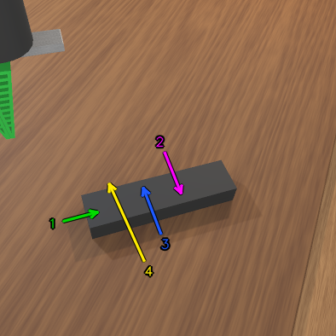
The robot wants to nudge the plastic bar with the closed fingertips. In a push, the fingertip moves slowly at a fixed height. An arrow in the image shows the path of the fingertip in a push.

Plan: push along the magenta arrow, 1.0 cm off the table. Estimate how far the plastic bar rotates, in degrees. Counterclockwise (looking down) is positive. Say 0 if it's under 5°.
-19

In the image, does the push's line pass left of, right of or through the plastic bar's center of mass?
Right of it

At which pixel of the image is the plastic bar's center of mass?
(159, 197)

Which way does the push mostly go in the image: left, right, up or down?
down

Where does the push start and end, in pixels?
From (164, 152) to (180, 193)
